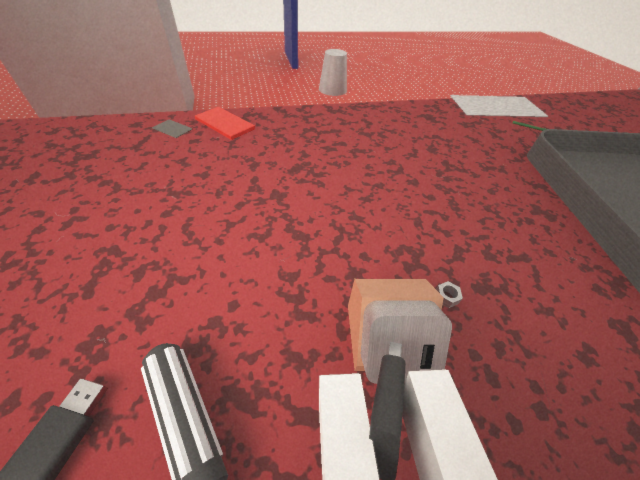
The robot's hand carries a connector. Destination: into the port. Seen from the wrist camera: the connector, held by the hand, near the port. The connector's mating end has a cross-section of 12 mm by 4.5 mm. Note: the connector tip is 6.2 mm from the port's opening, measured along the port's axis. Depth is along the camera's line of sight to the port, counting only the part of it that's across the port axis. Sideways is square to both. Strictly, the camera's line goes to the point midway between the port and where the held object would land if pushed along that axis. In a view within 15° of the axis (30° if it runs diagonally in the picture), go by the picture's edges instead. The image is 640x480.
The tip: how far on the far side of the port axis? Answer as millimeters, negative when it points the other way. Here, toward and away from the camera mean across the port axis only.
-13

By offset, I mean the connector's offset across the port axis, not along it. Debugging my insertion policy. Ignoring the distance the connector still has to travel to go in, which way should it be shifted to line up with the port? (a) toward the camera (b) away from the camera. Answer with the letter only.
b

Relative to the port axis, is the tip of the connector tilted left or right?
right

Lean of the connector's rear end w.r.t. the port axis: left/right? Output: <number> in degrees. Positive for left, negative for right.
18.1

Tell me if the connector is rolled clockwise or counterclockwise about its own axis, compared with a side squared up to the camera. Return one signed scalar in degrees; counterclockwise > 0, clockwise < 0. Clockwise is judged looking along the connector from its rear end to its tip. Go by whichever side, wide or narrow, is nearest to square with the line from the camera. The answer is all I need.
2.1

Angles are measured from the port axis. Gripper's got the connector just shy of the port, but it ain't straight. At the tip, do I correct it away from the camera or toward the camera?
Toward
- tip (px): [395, 355]
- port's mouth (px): [427, 356]
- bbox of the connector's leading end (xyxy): [388, 341, 401, 369]
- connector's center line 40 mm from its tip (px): [384, 445]
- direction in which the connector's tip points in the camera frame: [0.31, -0.27, 0.91]
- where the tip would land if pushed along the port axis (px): [390, 345]
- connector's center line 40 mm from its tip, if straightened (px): [438, 453]
